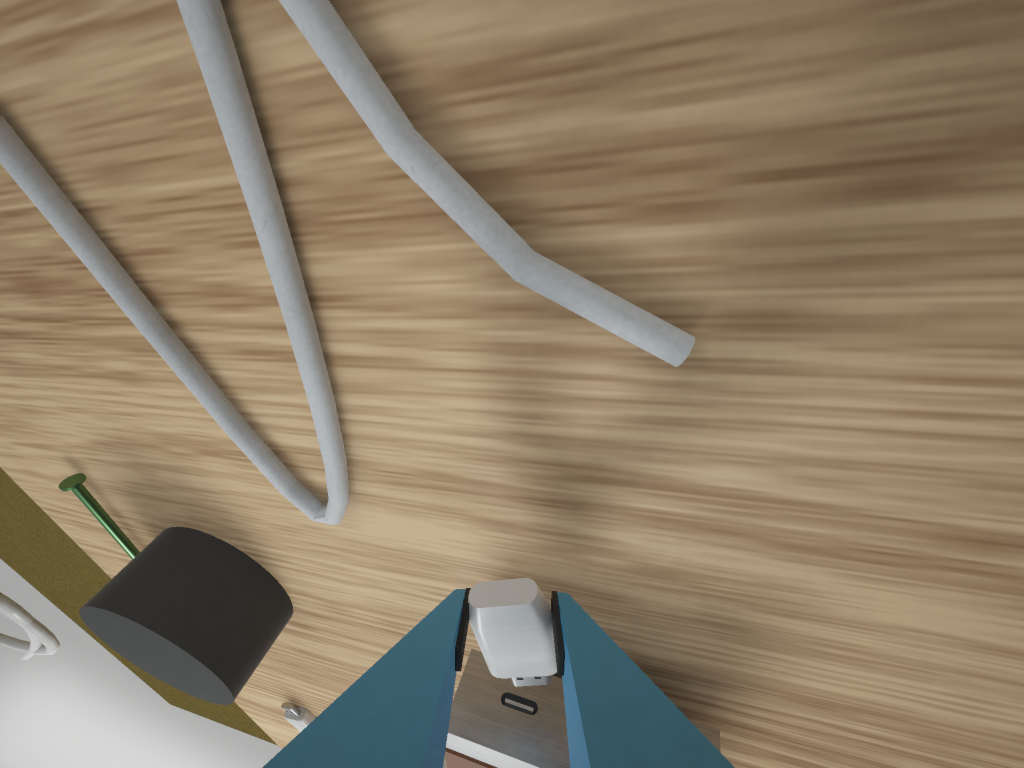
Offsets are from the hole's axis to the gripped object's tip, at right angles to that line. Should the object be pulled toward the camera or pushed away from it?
pushed
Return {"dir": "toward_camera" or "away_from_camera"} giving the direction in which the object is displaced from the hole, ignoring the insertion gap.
{"dir": "toward_camera"}
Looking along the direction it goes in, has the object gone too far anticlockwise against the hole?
Yes
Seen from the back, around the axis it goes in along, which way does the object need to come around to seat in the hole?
Clockwise
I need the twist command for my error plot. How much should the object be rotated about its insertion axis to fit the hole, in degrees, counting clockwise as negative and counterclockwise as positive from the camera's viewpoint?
-16°
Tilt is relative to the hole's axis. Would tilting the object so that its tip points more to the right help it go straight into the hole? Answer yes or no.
no
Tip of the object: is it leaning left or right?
Right.
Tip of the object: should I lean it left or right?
Left.
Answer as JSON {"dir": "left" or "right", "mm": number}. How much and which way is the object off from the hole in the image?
{"dir": "right", "mm": 2.5}
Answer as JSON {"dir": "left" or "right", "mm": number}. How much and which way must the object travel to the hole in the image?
{"dir": "left", "mm": 2.5}
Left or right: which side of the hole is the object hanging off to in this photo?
right
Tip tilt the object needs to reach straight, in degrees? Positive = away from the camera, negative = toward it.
+3°
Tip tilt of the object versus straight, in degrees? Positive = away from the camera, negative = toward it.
-3°
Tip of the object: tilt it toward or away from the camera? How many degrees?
Away, 3°
